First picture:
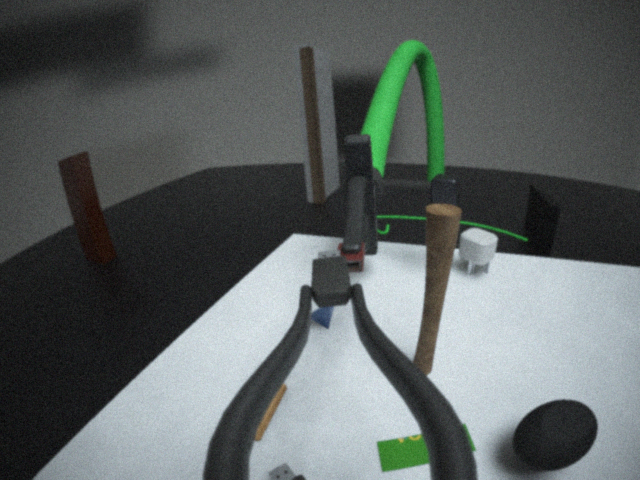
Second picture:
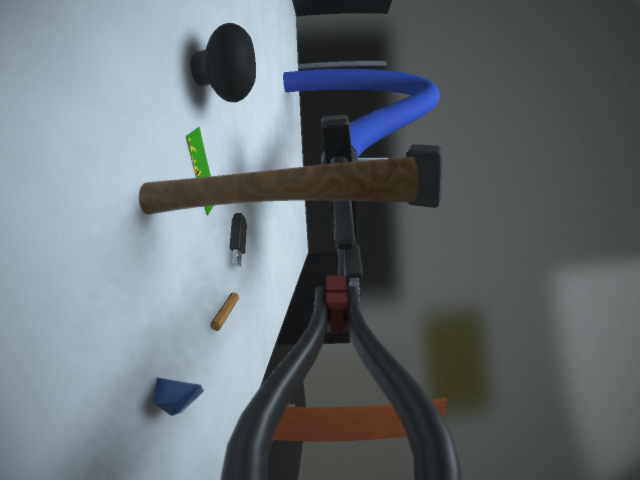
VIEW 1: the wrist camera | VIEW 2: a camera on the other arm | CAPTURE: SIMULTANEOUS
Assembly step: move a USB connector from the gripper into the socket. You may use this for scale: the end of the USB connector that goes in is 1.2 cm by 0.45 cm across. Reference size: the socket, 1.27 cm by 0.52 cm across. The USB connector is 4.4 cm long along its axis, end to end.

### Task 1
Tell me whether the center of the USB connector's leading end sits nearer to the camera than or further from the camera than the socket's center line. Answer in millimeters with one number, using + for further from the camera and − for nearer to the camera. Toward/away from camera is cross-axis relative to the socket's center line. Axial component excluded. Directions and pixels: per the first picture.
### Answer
-6.4
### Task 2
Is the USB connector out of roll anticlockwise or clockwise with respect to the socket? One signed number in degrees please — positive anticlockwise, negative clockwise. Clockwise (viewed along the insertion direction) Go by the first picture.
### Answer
0
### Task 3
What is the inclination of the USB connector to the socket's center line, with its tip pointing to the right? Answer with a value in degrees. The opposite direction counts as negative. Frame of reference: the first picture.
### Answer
-10
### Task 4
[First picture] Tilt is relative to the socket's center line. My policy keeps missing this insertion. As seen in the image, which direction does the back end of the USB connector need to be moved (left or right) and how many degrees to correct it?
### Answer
Left, 10 degrees
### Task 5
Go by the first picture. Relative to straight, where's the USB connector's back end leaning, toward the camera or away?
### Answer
It's leaning toward the camera.
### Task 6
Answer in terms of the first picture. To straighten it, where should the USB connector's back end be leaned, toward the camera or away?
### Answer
It should be leaned away from the camera.
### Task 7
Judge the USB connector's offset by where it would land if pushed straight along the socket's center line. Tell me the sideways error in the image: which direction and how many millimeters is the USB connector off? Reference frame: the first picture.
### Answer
Left, 12.4 mm
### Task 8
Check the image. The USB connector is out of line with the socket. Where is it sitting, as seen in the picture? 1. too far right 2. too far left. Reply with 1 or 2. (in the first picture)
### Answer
2
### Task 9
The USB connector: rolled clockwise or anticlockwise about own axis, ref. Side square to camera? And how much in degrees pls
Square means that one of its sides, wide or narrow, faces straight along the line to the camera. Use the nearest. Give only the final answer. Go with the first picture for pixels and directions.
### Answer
anticlockwise, 3°
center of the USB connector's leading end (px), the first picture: [329, 254]
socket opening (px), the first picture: [348, 266]
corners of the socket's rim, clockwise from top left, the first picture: [337, 262], [359, 262], [359, 269], [338, 270]
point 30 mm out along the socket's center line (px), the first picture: [342, 296]
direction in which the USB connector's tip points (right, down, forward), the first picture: [0.00, -0.41, 0.91]
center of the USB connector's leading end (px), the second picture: [354, 302]
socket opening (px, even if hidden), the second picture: [335, 289]
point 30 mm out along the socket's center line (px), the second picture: [334, 260]
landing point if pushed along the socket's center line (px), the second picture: [355, 305]
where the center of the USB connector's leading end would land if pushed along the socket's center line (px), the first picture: [330, 251]
